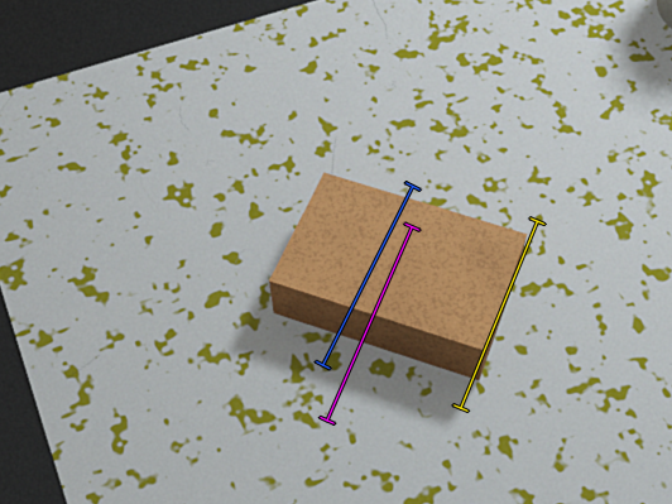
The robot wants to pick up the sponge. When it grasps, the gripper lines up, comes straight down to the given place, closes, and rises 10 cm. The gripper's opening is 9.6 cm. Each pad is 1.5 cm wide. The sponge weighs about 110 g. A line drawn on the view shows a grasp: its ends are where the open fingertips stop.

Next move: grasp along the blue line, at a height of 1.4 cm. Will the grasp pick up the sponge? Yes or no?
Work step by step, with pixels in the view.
Open fingertips: (322, 365) and (412, 186)
Way in: clear.
The fingers overlap it by 1.1 cm from their tips.
Width at the pads: 5.9 cm
Once gripped, the pads press on it head-on.
Weight: about 110 g
Center of mass: (399, 273), 1.2 cm horizontally from the middle of where it's gripped
The pads can hold that.
Answer: Yes
